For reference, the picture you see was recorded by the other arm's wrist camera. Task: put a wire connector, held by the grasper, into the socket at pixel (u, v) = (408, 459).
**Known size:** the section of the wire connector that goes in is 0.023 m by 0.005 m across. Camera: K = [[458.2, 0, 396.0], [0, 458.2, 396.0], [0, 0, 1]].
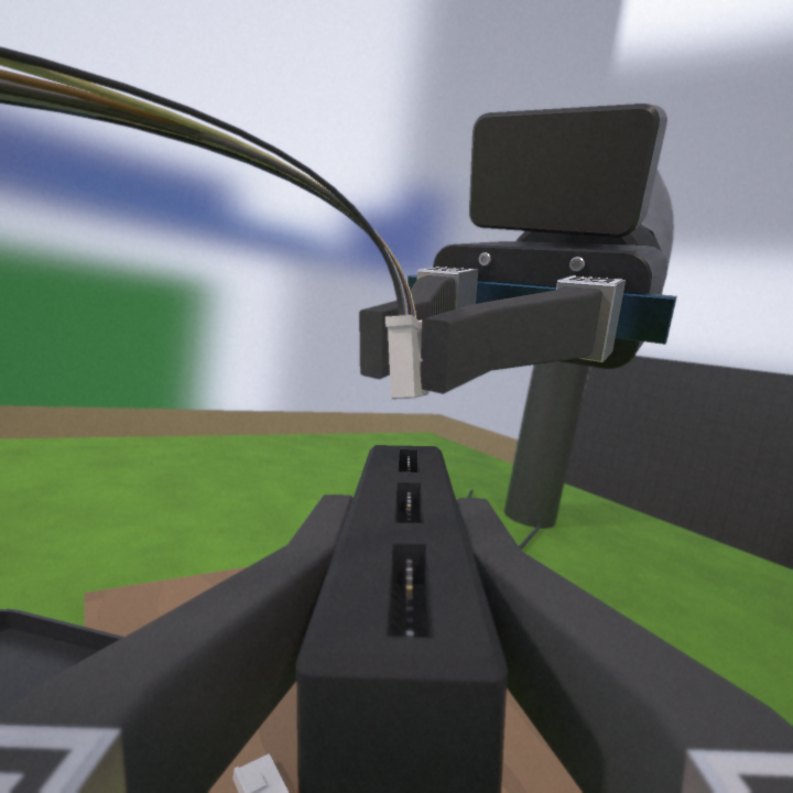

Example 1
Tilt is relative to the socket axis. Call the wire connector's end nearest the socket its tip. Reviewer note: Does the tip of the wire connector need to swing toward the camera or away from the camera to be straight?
The tip needs to swing 5° away from the camera.
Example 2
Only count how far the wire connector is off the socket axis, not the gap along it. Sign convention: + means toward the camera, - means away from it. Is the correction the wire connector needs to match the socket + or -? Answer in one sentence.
The correction is -.
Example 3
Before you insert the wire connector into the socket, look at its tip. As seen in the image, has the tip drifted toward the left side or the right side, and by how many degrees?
The right side, 4 degrees
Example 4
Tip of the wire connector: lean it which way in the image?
Left
